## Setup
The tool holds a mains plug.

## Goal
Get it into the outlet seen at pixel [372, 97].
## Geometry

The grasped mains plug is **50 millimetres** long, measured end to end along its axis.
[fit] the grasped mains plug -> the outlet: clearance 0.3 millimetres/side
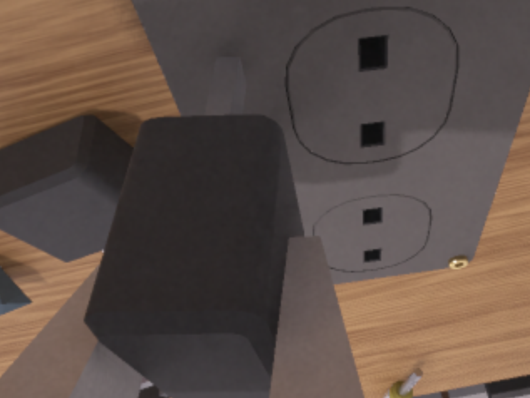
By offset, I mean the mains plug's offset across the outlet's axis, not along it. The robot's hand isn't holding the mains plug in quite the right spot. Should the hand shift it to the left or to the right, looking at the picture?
It should shift it to the right.
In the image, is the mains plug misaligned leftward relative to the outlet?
Yes
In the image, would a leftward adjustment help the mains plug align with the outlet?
No
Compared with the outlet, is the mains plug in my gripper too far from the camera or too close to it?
It's too close to the camera.
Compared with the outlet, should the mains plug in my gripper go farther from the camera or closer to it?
It should go farther from the camera.
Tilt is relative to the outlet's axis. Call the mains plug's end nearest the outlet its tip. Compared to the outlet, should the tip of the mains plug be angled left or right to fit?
Left.
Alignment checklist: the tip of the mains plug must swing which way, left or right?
left
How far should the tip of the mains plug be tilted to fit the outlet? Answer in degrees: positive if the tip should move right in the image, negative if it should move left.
-7.8°
